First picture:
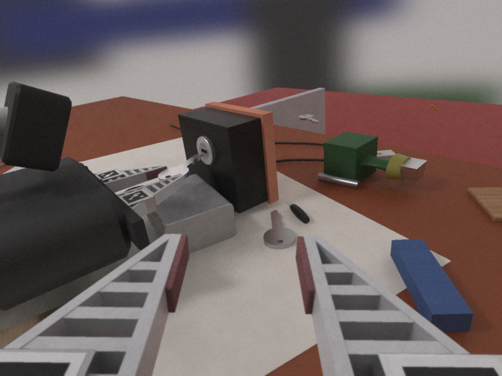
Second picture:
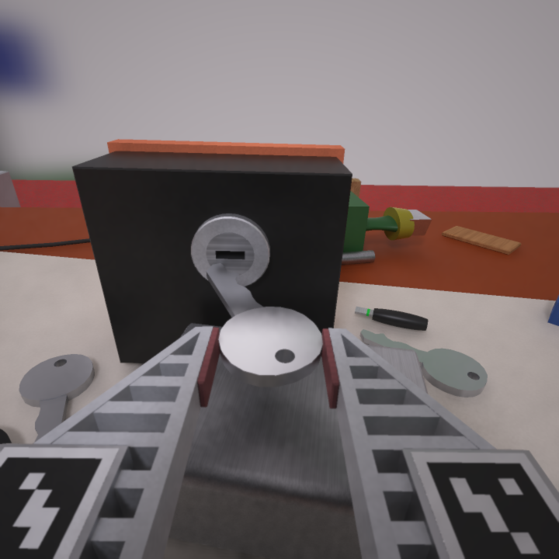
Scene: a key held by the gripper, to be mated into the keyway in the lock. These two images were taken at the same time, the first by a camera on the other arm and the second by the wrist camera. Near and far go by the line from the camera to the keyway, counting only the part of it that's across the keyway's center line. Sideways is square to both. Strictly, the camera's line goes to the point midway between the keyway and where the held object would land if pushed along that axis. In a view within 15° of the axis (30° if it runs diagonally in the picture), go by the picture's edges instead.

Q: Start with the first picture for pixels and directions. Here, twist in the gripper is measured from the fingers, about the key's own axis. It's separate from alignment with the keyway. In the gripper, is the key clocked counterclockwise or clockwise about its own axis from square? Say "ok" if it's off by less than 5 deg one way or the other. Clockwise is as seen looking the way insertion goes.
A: ok

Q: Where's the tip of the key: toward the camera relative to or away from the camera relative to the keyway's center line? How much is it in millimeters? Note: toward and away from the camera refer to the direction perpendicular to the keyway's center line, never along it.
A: 5.0 mm away

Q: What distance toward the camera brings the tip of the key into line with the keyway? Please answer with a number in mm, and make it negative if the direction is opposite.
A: +5.0

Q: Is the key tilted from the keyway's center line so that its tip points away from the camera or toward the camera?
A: away

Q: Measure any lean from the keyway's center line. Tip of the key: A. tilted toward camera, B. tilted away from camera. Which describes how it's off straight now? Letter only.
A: B

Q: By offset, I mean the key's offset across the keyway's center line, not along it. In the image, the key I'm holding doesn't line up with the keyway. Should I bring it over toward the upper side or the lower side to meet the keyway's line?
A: upper

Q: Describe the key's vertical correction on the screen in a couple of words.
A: Move it up

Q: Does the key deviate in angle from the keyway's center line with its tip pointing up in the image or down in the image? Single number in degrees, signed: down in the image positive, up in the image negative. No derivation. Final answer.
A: -11.4

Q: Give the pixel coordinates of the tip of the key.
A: (201, 154)

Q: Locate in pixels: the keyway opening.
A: (204, 151)

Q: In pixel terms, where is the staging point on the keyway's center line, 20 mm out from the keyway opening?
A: (181, 158)

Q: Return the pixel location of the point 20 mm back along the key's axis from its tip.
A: (187, 165)

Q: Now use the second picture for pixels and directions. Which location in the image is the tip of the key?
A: (216, 267)

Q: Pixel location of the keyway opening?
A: (230, 255)

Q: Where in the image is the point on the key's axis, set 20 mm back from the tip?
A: (242, 302)

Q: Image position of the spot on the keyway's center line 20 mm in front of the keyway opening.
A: (220, 289)

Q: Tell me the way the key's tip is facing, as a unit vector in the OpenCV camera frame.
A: [-0.45, -0.47, 0.76]

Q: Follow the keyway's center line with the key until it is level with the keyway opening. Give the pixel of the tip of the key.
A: (217, 265)

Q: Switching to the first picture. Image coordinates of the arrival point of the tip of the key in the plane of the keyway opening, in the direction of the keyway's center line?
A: (202, 154)
